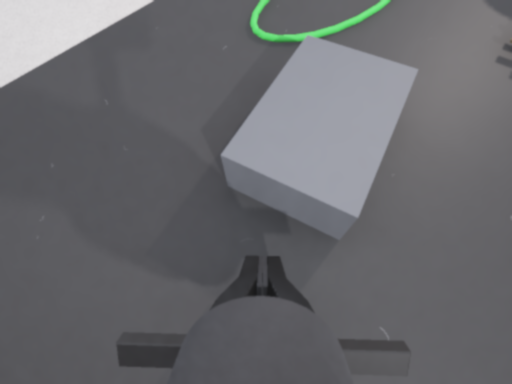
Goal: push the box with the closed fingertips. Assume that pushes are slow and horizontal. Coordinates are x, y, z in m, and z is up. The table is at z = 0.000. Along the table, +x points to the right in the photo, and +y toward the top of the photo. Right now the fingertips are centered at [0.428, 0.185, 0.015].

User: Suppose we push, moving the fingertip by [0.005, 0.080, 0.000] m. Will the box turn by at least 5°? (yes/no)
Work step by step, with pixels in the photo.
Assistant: The push goes from [262, 265] to [268, 153].
In the photo, it goes mostly up.
The center of mass is at [322, 128]. Projected to the push's height, it's at [320, 132].
The push's line passes left of the center of mass.
Pushing up, left of the center of mass, turns it clockwise.
Answer: yes
